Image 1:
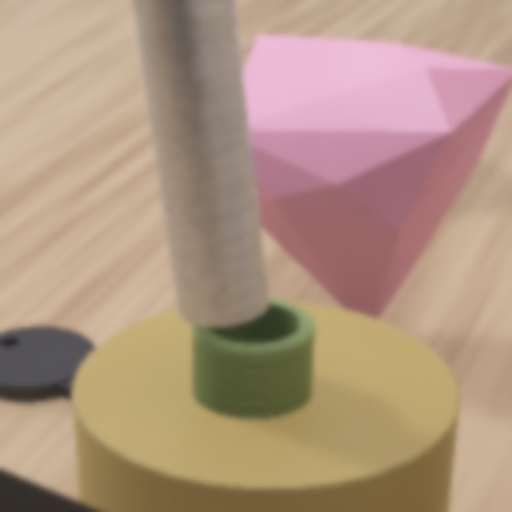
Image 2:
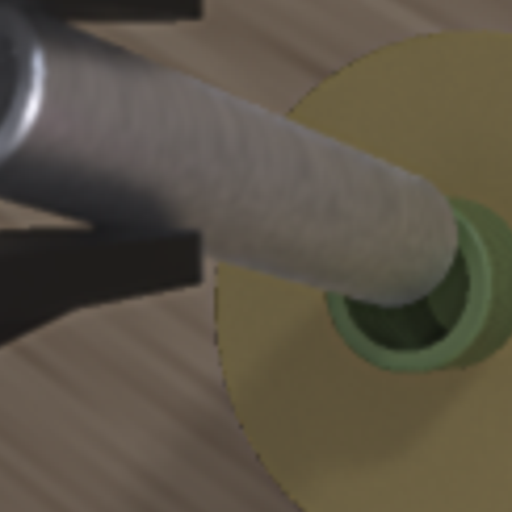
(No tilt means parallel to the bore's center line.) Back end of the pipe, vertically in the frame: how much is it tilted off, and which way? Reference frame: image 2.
7°, up

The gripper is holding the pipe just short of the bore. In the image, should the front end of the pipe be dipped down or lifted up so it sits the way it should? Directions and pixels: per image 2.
up

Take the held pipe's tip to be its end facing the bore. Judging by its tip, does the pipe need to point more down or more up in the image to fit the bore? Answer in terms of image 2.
up

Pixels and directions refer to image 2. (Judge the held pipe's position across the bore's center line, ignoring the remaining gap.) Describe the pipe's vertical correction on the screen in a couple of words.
Move it down

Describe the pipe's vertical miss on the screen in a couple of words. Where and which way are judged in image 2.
Too far up

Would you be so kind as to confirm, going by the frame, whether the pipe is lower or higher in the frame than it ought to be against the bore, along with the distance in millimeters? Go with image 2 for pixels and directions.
Higher, 4.1 mm
